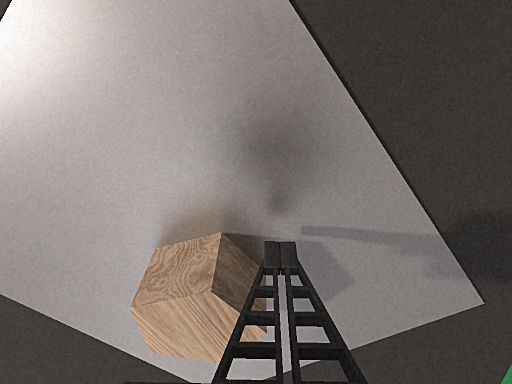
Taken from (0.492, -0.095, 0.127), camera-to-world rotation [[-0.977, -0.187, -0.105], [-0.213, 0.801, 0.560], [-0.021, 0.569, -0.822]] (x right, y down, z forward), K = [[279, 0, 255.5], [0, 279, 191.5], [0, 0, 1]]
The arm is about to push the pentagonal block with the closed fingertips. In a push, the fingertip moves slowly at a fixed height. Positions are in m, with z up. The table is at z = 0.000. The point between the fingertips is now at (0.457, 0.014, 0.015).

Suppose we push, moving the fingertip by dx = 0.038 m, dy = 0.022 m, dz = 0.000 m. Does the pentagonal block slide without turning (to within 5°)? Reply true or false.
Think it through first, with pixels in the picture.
The push goes from (279, 245) to (206, 260).
In the picture, it goes mostly left.
The center of mass is at (203, 299). Projected to the push's height, it's at (204, 291).
The push's line passes above the center of mass.
Pushing left, above the center of mass, turns it counterclockwise.
Answer: false

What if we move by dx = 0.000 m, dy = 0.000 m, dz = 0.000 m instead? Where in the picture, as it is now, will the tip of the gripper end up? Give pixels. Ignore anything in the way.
(279, 244)

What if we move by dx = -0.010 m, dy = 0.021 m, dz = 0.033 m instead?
(290, 323)

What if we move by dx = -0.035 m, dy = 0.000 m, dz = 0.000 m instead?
(338, 255)

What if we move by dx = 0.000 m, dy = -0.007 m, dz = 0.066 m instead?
(293, 368)

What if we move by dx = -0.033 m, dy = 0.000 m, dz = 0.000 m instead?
(335, 255)

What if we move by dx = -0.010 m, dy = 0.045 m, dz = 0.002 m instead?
(275, 298)
